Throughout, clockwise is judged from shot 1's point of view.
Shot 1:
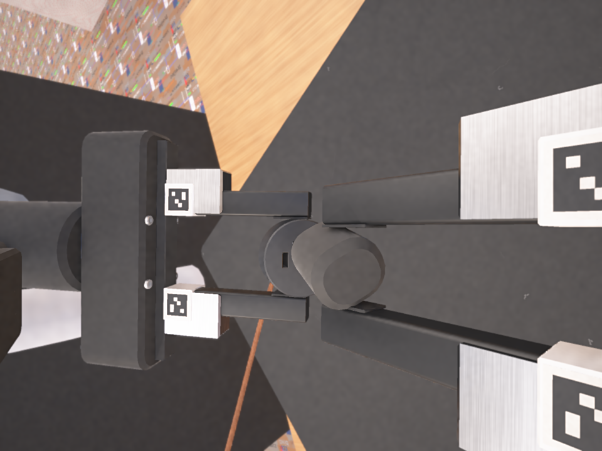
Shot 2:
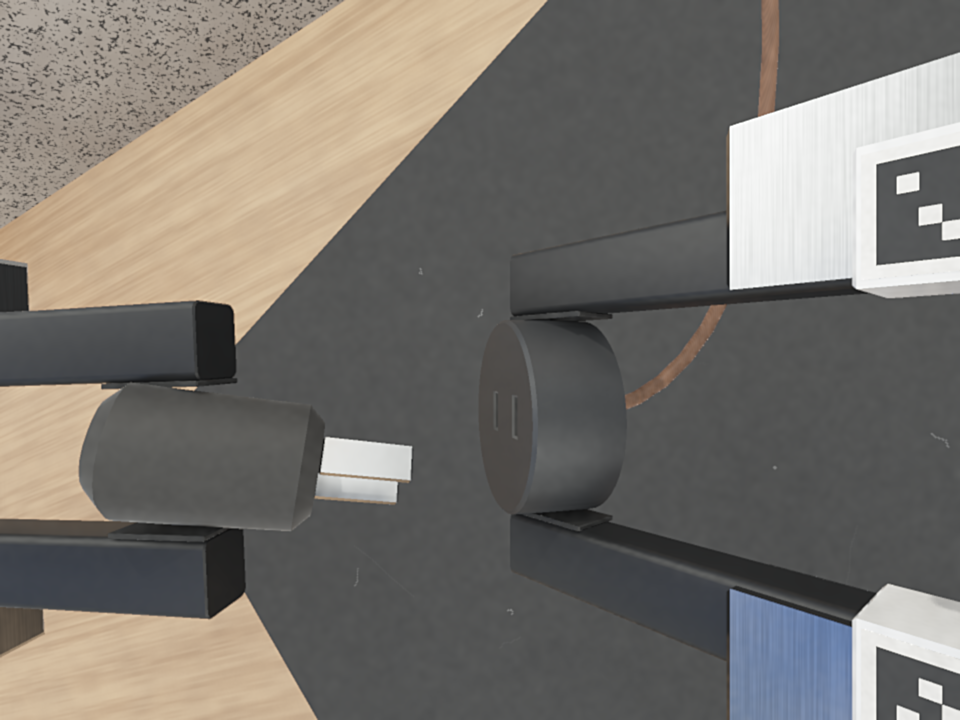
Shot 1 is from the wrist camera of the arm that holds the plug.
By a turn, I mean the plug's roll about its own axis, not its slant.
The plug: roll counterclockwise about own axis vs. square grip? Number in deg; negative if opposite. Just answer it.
31.4

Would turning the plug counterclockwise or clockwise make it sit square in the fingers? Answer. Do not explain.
clockwise
